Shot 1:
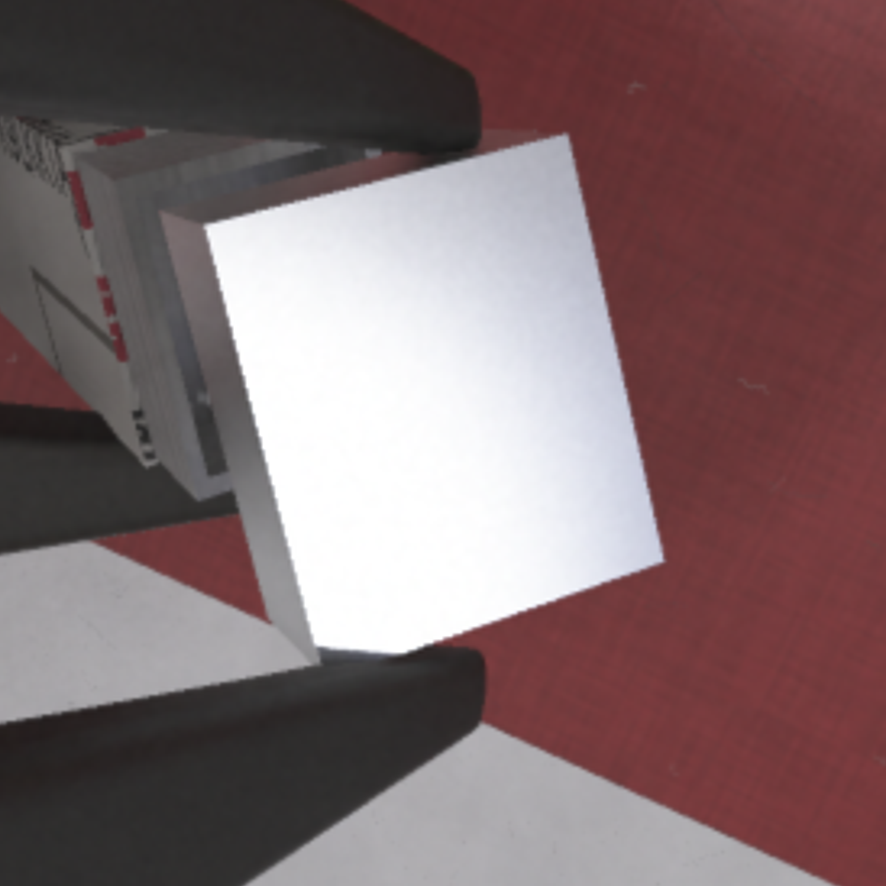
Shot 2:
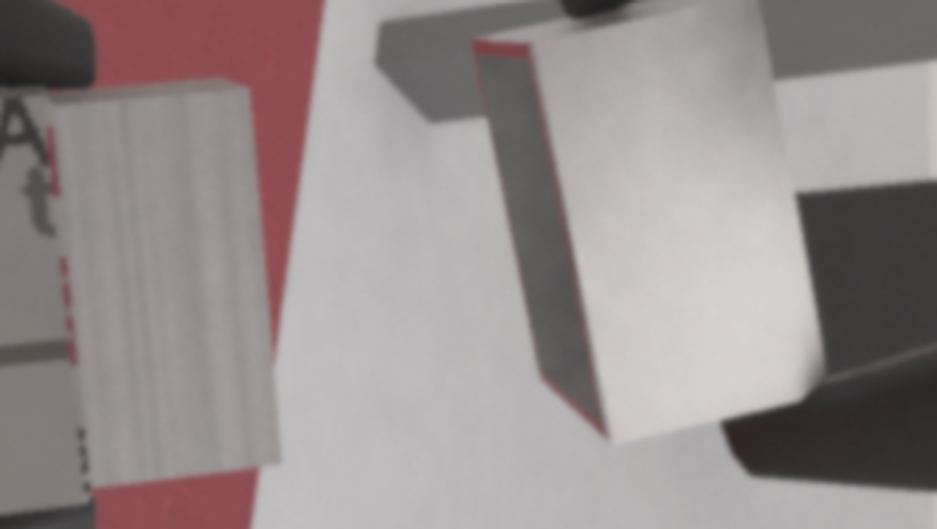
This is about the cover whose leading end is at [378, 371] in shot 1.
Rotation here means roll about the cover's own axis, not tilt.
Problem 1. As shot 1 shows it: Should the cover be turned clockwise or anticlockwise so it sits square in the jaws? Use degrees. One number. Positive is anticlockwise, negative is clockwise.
-15
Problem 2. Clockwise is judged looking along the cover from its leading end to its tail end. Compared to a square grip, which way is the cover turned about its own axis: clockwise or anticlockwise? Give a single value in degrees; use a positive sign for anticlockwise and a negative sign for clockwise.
-15
